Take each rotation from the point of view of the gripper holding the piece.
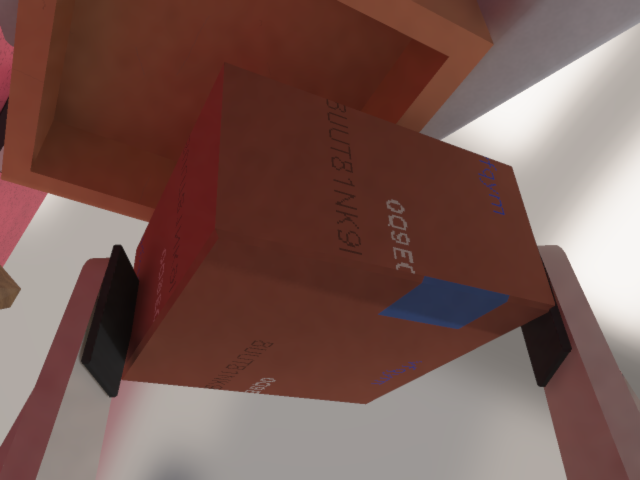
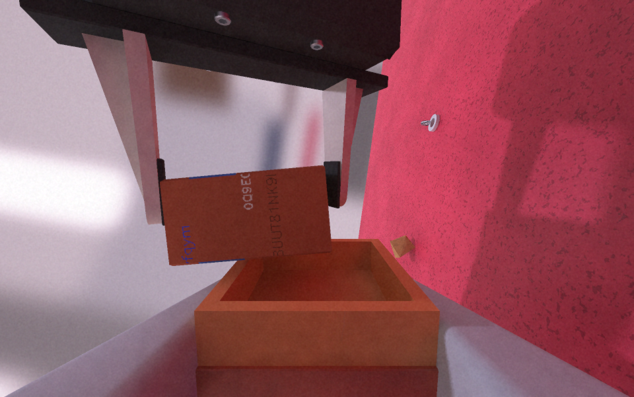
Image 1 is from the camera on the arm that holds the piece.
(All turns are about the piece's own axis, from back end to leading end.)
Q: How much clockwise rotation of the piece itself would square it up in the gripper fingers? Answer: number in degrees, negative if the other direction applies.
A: -30

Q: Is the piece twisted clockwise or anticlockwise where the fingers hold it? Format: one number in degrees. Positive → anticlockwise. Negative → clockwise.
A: -30
